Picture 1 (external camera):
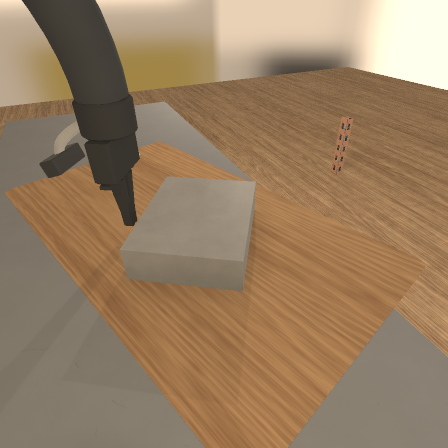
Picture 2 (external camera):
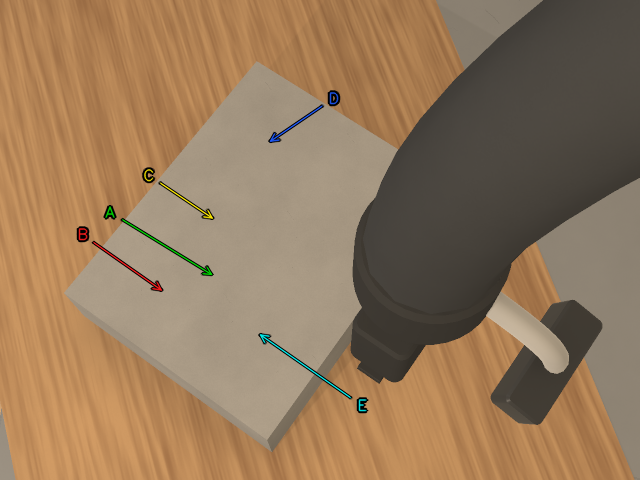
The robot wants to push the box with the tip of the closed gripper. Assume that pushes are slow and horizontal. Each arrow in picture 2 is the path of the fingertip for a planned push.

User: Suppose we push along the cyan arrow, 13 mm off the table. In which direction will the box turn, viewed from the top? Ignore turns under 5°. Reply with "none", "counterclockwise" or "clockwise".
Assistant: clockwise

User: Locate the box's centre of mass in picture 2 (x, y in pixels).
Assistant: (264, 250)
